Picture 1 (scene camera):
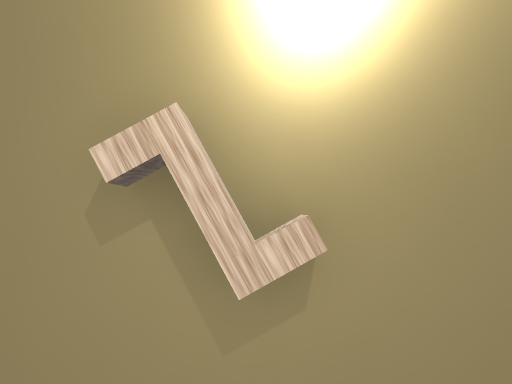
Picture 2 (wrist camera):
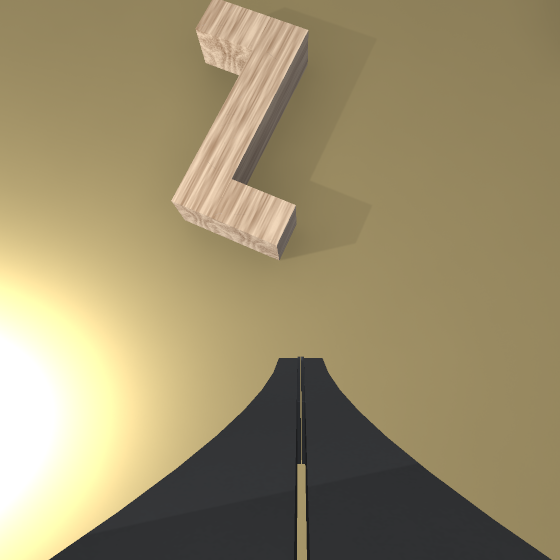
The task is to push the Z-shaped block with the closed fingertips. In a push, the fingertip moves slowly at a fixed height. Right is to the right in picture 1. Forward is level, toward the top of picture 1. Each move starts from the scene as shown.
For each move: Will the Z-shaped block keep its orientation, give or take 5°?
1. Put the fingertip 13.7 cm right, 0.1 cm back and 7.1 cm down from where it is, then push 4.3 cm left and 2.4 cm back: No.
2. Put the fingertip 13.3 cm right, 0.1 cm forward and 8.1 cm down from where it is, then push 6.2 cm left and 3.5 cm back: No.
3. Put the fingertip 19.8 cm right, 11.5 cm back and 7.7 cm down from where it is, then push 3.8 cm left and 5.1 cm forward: No.
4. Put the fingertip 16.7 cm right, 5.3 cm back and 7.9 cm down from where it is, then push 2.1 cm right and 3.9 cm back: No.
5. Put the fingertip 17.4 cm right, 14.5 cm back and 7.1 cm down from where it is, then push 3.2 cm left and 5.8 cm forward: Yes.
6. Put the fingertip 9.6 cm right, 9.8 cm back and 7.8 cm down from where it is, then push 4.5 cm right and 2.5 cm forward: No.
